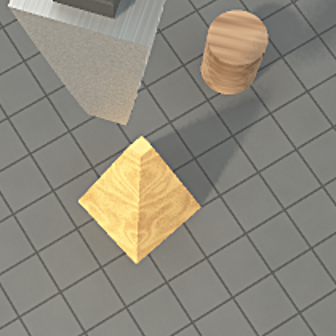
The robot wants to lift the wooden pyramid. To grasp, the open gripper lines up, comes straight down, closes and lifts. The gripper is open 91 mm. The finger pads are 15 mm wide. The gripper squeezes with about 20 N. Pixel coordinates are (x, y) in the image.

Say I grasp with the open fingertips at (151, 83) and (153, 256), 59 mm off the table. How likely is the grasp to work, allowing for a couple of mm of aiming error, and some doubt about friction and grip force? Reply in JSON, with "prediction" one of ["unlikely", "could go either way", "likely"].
{"prediction": "could go either way"}
